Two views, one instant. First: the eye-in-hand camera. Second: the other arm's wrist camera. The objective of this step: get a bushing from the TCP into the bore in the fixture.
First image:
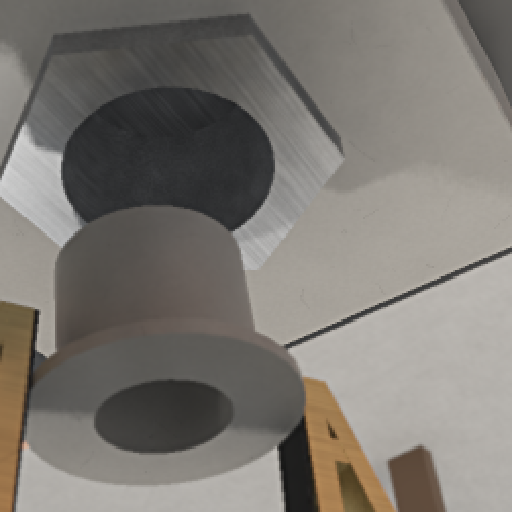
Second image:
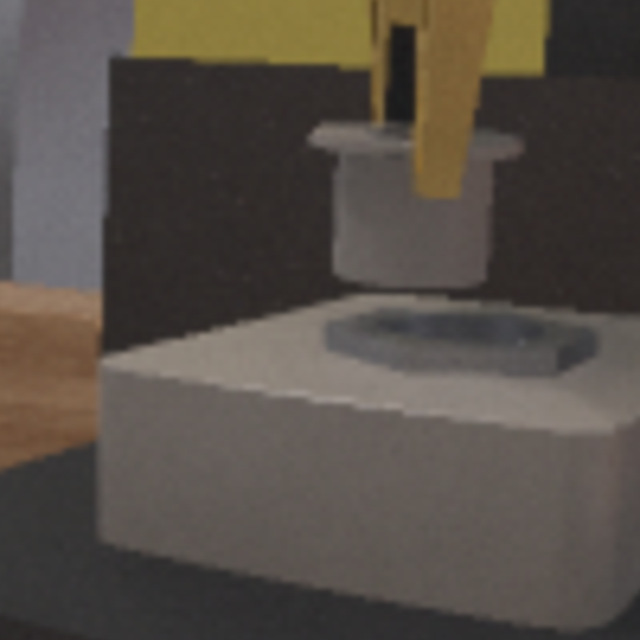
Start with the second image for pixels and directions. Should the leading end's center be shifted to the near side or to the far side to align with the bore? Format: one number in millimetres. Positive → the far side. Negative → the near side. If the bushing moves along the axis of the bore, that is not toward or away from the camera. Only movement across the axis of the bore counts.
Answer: 3

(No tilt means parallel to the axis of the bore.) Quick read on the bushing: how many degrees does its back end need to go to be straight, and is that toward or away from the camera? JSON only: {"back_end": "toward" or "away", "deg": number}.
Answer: {"back_end": "away", "deg": 4}

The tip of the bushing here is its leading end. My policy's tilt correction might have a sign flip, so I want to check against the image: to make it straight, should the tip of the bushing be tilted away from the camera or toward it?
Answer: The tip should be tilted toward the camera.
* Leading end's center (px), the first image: [148, 272]
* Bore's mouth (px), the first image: [168, 175]
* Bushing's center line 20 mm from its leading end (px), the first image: [161, 393]
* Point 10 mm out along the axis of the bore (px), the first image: [170, 227]
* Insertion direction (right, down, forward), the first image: [-0.03, -0.77, 0.64]
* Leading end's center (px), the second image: [409, 273]
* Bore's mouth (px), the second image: [463, 327]
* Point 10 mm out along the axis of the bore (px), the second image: [466, 270]
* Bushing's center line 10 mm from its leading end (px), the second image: [412, 215]
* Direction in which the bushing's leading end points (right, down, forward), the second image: [-0.06, 1.00, 0.08]
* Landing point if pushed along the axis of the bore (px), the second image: [407, 327]
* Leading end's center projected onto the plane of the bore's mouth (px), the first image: [147, 224]
